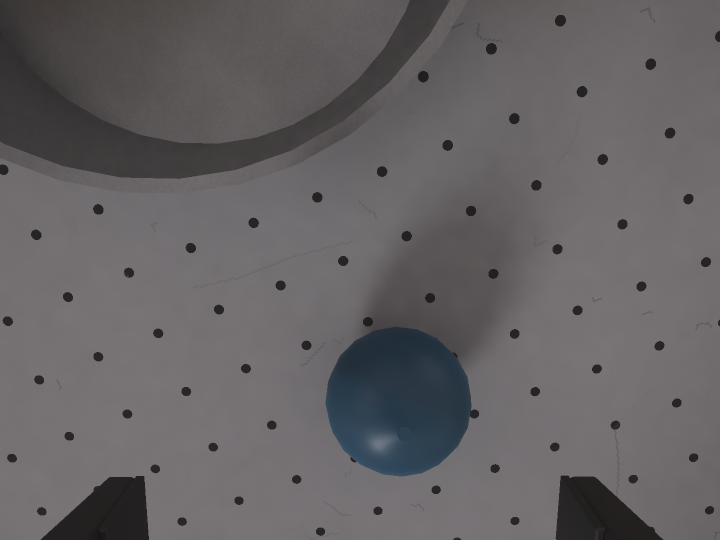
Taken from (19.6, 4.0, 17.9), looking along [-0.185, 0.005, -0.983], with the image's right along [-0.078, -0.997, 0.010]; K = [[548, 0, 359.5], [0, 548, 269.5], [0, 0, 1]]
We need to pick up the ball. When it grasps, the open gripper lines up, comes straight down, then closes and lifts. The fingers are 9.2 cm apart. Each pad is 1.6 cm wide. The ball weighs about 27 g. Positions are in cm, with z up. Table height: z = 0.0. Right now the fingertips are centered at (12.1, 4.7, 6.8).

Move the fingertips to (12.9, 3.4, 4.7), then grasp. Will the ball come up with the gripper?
No.

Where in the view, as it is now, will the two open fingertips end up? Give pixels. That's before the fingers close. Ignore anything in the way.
(221, 427) and (574, 427)

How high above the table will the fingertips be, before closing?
4.7 cm
